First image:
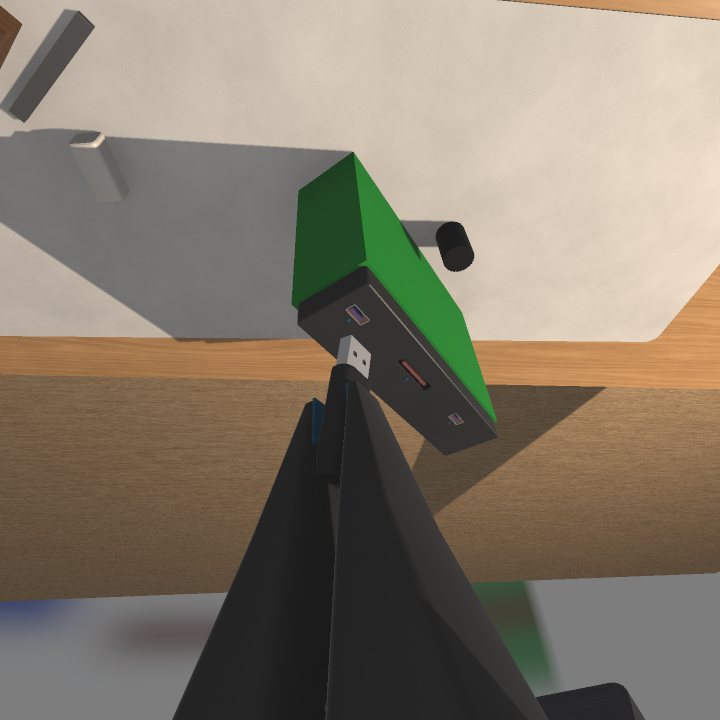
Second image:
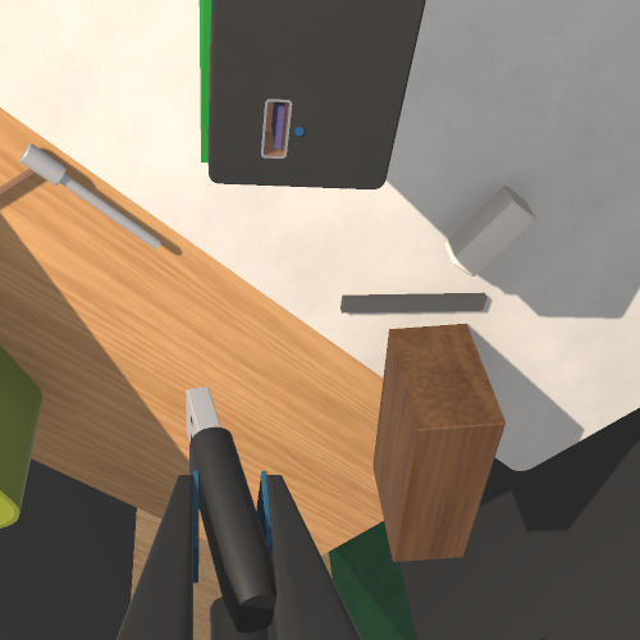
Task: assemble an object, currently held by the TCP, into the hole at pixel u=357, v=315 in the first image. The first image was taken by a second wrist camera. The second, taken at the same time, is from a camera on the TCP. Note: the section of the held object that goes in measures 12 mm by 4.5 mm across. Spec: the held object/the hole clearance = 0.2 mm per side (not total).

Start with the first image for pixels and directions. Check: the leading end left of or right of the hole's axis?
Left
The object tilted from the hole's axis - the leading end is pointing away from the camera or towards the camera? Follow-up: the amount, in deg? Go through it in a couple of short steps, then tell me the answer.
Leading end at (356, 346)
30 mm back along its center line: (344, 427)
If it were straight, that would be at (362, 421)
The difference has a component of 5.6 px away from the camera
At about 1.88 px/mm, that's 5.6 / 1.88 = 3.0 mm
Its back end leans asin(3.0 / 30) = 6° that way, so its leading end points towards the camera
=> Towards, 6°
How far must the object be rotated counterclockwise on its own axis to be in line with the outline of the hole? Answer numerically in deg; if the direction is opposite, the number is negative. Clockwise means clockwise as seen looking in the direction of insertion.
0
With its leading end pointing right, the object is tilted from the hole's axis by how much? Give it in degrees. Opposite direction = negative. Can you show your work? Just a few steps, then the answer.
Leading end at (356, 346)
30 mm back along its center line: (344, 427)
If it were straight, that would be at (362, 421)
The difference has a component of 18.6 px left
At about 3.43 px/mm, that's 18.6 / 3.43 = 5.4 mm
Its back end leans asin(5.4 / 30) = 10° that way, so its leading end points right
=> 10
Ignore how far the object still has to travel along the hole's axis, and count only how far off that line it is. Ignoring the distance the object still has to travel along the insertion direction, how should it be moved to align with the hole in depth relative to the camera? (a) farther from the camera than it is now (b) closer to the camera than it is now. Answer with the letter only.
a
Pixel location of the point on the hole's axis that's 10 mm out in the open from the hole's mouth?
(359, 329)
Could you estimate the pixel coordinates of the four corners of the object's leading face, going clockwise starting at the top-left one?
(340, 337), (351, 334), (371, 354), (360, 357)
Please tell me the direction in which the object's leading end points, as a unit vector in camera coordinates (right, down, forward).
[0.11, -0.81, 0.57]
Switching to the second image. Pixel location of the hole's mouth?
(276, 129)
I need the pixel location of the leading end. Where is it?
(196, 407)
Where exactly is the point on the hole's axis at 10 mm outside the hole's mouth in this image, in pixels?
(279, 151)
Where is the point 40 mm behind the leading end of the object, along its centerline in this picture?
(246, 578)
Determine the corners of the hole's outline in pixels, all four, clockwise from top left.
(267, 101), (289, 102), (284, 156), (263, 155)
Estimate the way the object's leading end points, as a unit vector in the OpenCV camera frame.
[-0.26, -0.73, 0.63]
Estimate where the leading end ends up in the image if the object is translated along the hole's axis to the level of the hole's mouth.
(196, 251)
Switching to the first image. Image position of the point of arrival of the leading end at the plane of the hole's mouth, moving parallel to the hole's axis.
(348, 250)
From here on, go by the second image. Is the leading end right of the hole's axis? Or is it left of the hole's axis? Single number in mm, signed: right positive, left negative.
-20.8
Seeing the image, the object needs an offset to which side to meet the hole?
The right
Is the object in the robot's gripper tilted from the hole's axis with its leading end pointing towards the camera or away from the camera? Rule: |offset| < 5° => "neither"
neither
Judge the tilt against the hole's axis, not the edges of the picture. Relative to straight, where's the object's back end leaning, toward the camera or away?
It's leaning away from the camera.
